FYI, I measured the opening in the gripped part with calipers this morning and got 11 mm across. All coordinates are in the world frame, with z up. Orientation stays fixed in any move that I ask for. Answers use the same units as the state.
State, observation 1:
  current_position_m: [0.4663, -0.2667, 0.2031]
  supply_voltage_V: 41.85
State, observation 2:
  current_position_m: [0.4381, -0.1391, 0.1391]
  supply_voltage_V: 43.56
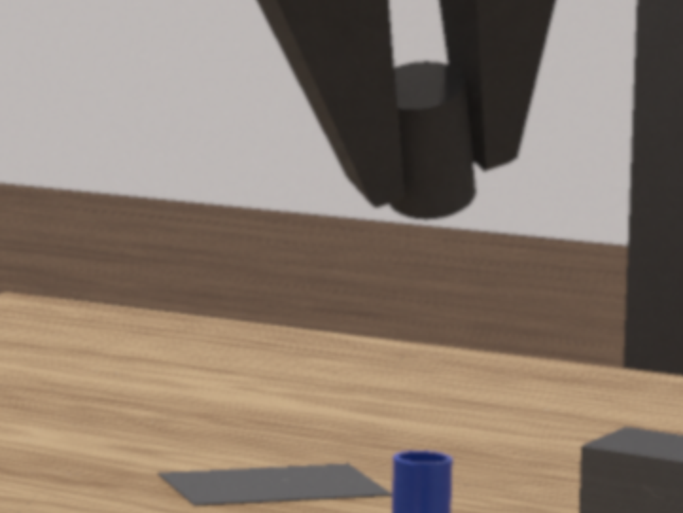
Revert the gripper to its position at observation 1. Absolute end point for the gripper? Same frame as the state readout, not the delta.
[0.4663, -0.2667, 0.2031]
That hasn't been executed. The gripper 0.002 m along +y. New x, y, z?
[0.4381, -0.1371, 0.1391]
